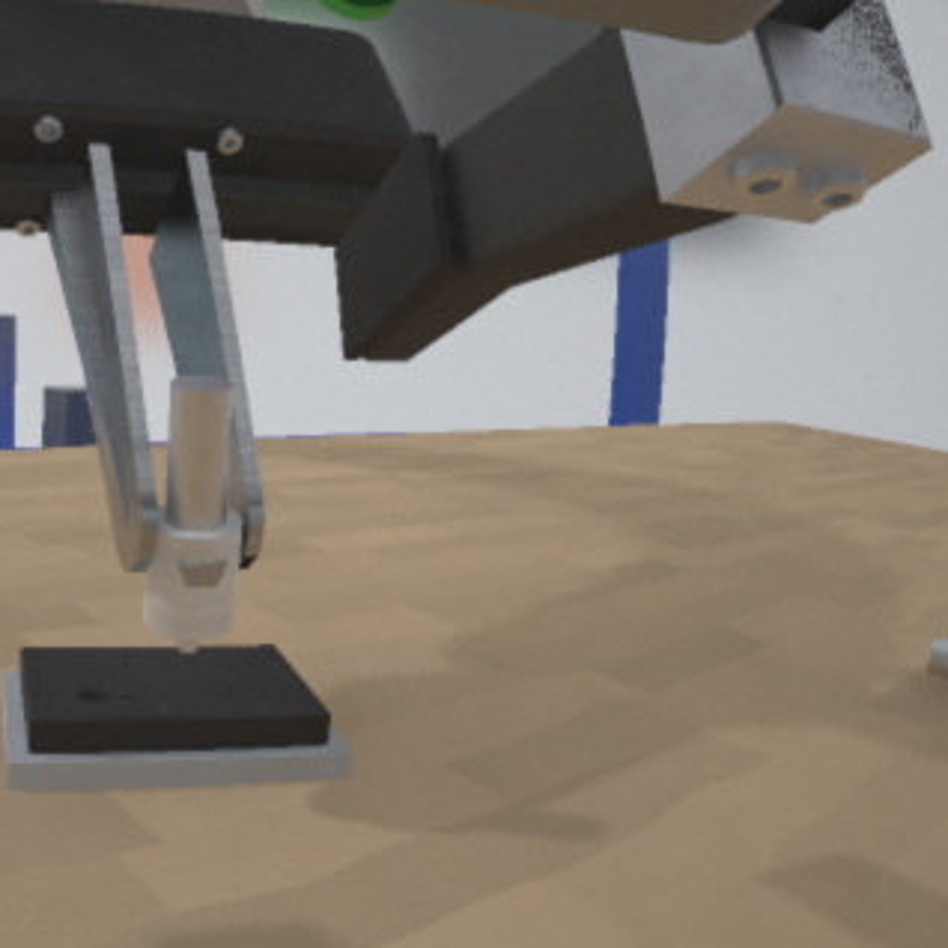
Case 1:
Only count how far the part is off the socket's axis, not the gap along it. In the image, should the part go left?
Yes

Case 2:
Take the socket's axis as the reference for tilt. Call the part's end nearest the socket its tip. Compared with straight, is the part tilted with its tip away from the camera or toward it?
It's tilted with its tip away from the camera.

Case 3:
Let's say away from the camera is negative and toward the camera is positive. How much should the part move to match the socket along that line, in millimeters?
-10.8 mm

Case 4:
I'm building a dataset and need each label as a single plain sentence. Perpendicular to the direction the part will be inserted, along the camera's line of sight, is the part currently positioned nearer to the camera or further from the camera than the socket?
It is positioned nearer to the camera.
